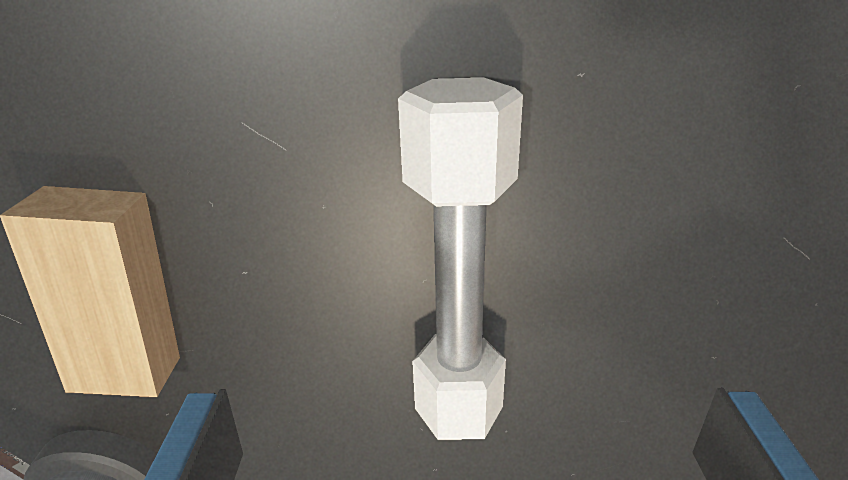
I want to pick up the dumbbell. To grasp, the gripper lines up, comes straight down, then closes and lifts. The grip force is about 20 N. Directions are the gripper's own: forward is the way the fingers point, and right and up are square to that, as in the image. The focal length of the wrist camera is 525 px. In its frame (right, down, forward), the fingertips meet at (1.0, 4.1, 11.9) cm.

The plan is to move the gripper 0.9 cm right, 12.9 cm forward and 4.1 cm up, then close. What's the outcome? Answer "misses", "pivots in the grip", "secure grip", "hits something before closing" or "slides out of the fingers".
slides out of the fingers

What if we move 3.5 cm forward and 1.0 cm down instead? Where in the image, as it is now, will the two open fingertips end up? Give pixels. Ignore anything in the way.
(278, 348) and (640, 347)

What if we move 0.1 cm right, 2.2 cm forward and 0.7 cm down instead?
(267, 375) and (662, 374)
